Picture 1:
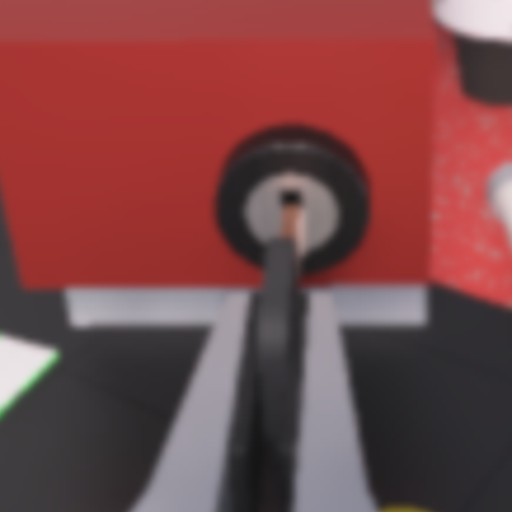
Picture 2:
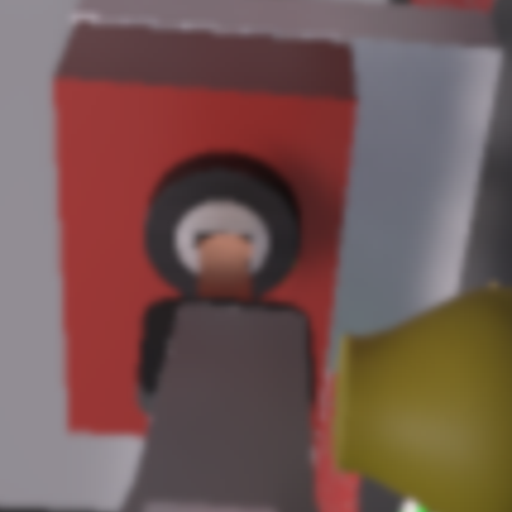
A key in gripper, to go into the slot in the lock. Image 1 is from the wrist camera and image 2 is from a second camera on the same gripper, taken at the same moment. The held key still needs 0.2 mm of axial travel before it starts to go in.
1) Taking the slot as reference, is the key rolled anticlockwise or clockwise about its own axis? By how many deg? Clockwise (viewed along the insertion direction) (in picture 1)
0.6° clockwise

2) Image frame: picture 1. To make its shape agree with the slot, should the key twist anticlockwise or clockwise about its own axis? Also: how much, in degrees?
0.6° anticlockwise
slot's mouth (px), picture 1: (292, 214)
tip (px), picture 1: (294, 218)
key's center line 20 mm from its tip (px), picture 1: (286, 294)
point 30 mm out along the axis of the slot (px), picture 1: (280, 325)
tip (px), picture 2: (226, 241)
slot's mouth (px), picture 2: (222, 241)
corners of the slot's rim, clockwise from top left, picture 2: (193, 230), (252, 234), (251, 253), (192, 249)
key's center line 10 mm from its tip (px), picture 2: (226, 276)
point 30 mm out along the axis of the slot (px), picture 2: (211, 354)
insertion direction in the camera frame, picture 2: [-0.02, -0.58, 0.82]
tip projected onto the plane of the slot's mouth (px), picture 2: (226, 240)
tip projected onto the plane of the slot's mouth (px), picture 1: (294, 218)
